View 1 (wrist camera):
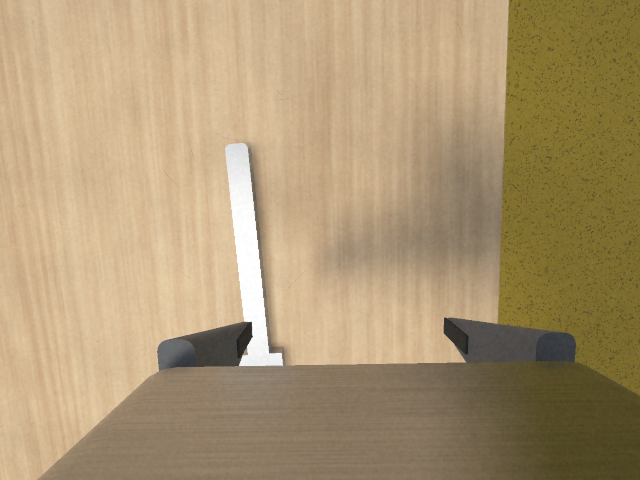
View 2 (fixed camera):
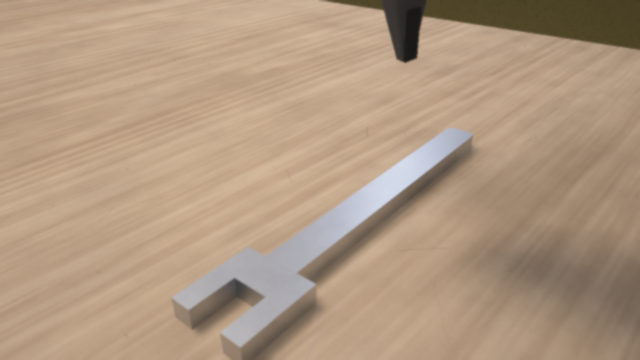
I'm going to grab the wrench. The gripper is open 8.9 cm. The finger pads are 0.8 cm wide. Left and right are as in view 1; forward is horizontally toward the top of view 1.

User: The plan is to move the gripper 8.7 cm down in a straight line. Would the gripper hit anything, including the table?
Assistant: Yes
